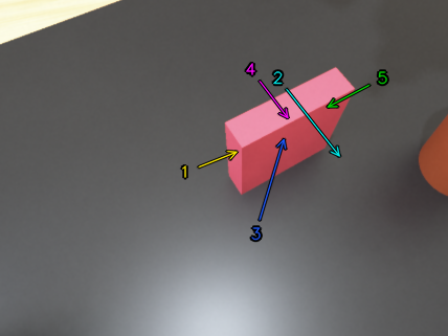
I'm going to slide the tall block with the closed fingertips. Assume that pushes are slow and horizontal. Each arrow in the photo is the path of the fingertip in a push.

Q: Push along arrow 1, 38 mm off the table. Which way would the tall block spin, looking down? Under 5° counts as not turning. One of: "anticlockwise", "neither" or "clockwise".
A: neither

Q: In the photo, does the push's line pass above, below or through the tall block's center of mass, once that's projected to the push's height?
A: Through it

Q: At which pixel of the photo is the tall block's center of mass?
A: (283, 137)

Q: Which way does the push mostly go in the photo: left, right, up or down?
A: right
